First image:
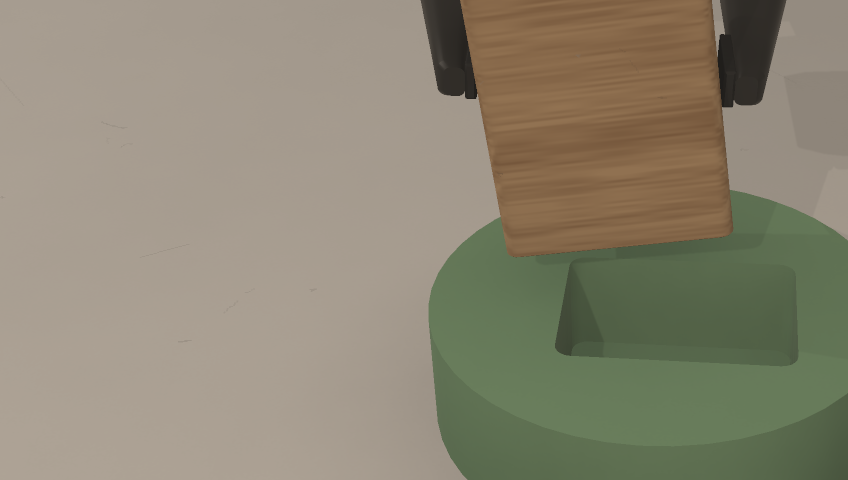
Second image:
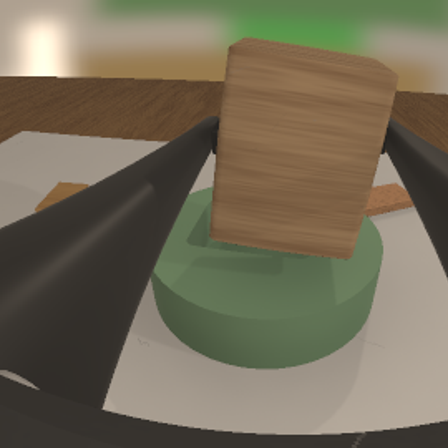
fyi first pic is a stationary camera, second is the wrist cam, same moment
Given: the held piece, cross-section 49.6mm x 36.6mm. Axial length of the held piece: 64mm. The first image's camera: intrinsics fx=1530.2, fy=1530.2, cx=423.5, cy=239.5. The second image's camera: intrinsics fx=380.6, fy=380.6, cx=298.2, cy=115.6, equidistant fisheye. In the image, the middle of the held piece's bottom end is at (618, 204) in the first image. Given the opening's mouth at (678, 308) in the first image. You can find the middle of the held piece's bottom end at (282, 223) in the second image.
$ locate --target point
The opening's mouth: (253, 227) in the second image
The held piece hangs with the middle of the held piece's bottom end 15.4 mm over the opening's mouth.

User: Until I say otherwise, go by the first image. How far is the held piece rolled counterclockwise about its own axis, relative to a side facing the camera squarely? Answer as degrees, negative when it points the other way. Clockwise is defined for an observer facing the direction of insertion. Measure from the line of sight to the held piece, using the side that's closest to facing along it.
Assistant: -4.0
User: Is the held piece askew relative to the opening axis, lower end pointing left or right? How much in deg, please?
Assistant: 6.3 degrees right
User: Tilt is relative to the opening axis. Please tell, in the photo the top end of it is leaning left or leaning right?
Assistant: left
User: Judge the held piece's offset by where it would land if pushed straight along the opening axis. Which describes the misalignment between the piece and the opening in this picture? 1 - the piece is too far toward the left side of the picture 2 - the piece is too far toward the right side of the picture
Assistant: 1
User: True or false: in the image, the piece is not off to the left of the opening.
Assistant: False
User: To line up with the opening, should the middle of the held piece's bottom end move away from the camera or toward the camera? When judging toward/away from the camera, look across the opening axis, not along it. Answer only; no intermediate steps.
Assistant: Toward
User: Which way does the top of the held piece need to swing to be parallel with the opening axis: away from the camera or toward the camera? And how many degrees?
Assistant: 0.0 degrees
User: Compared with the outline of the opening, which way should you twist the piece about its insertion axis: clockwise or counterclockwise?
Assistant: Twist it clockwise.
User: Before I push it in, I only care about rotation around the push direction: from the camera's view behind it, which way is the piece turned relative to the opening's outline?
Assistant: Counterclockwise
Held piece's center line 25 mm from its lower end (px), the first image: (605, 107)
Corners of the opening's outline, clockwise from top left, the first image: (571, 256), (795, 265), (798, 367), (552, 354)
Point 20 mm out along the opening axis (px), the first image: (679, 232)
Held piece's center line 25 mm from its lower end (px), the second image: (293, 163)
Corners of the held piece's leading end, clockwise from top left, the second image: (226, 190), (342, 207), (352, 260), (207, 239)
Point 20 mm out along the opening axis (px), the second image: (254, 187)
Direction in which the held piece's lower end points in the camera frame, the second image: [-0.17, 0.95, 0.28]
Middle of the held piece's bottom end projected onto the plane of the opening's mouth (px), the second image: (281, 255)
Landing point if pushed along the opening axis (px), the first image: (619, 260)
